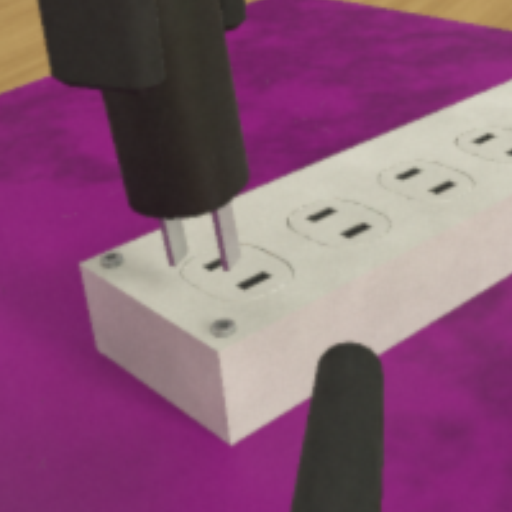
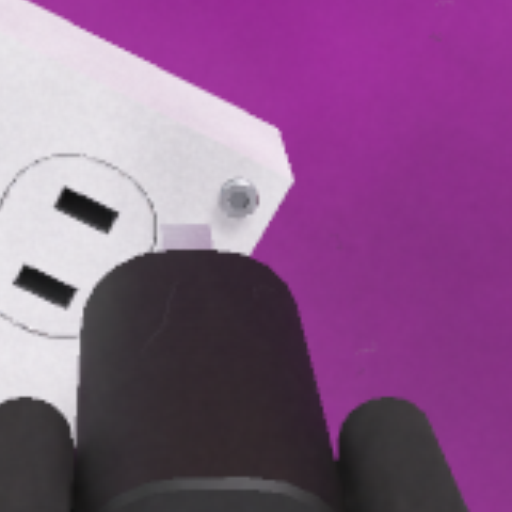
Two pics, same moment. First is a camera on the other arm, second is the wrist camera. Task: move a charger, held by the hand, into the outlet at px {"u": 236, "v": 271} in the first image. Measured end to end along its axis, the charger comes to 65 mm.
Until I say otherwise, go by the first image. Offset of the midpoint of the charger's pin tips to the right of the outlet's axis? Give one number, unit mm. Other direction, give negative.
-6.6
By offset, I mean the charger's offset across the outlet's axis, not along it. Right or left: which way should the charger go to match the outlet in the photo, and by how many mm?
Right, 6.6 mm
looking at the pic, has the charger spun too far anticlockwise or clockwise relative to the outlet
anticlockwise
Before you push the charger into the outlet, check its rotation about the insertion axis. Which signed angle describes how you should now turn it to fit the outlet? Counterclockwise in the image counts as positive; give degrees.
-27°
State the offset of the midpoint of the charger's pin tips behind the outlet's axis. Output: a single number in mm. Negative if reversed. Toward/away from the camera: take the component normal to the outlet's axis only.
-14.7
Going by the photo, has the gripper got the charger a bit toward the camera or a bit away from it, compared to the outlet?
A bit toward the camera, 14.7 mm.
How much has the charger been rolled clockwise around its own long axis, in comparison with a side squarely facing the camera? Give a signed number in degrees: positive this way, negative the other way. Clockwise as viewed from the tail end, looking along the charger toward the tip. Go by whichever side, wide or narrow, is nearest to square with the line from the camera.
+32
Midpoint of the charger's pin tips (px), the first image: (205, 262)
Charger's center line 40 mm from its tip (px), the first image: (169, 87)
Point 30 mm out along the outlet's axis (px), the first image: (223, 154)
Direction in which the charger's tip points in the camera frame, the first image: [0.08, 0.87, 0.48]
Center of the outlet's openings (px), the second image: (65, 249)
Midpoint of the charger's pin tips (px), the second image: (183, 272)
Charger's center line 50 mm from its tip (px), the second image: (204, 492)
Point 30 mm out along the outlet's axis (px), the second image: (51, 340)
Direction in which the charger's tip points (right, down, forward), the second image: [-0.01, -0.42, 0.91]
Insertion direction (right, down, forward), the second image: [0.01, -0.36, 0.93]
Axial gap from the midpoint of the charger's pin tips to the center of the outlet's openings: 11.5 mm
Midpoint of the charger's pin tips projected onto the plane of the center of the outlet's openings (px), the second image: (182, 240)
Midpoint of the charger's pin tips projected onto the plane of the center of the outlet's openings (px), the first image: (211, 308)
